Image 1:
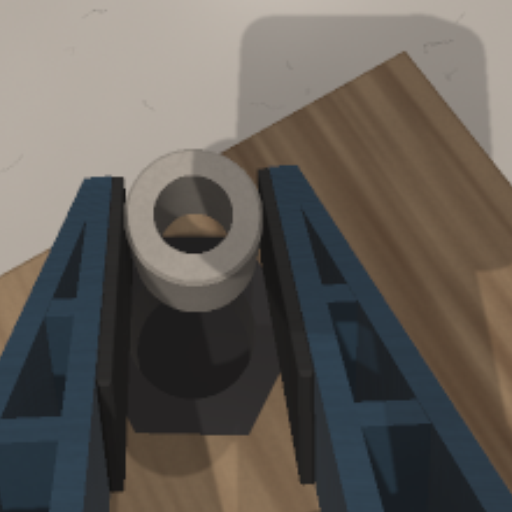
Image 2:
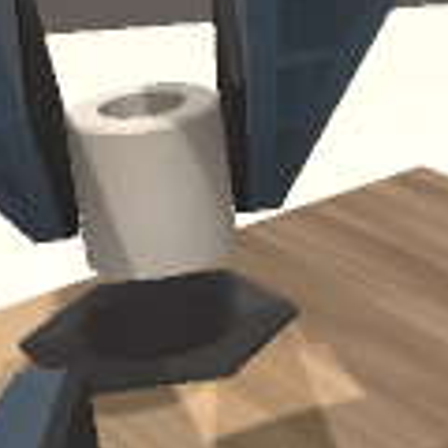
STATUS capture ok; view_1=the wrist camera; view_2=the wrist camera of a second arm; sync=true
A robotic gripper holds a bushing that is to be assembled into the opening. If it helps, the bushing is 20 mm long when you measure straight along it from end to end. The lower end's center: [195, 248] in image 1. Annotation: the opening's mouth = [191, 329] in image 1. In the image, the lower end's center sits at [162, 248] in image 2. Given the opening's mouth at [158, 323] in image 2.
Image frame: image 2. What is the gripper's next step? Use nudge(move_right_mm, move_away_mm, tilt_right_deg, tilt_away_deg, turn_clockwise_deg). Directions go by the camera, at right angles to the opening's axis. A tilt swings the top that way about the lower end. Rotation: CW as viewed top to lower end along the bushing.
nudge(-1.8, -11.6, 0, 0, 0)
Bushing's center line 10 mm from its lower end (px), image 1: [194, 232]
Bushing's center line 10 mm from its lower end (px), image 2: [152, 176]
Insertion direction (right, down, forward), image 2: [0.10, 0.96, 0.27]
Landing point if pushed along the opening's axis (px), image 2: [167, 285]
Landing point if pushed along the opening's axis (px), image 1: [196, 256]
